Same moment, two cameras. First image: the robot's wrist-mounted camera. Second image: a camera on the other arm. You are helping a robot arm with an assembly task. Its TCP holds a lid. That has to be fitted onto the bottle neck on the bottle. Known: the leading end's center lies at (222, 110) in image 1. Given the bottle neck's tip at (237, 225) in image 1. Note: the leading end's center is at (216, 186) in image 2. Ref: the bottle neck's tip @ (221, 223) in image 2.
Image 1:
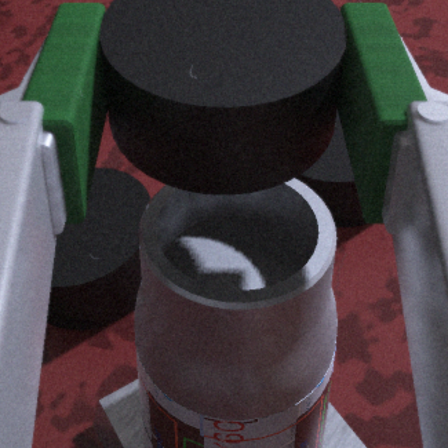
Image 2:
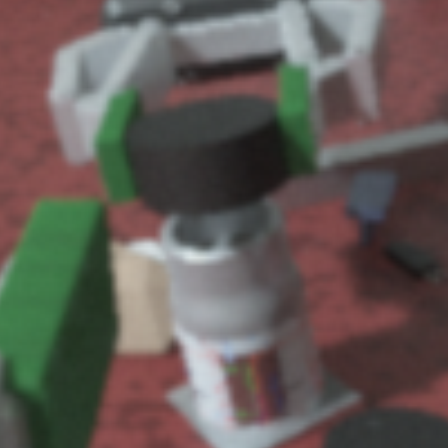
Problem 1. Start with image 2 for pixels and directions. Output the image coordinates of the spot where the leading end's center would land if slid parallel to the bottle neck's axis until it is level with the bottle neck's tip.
(228, 241)
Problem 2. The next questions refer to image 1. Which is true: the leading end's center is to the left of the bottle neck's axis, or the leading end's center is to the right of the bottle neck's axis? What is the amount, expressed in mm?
left, 3 mm
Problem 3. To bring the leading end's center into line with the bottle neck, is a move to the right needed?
yes
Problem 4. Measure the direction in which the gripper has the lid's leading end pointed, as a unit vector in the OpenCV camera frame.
[0.00, 0.81, 0.59]
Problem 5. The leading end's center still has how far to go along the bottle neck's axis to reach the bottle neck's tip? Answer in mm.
18 mm
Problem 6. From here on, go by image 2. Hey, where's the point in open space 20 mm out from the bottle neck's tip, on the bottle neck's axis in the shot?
(208, 163)
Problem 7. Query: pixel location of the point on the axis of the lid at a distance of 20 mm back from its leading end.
(202, 119)
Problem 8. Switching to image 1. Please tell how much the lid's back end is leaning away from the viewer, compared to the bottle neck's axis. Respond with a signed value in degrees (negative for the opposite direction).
-6
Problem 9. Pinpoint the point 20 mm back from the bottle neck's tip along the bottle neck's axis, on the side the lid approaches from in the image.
(239, 142)
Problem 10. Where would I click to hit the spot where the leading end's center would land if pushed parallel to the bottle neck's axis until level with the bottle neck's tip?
(221, 182)
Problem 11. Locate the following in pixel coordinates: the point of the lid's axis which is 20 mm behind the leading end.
(223, 25)
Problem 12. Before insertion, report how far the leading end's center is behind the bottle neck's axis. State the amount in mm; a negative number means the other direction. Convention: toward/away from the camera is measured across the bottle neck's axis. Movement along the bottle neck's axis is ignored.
12
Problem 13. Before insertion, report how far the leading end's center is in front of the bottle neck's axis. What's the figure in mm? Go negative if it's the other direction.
-12
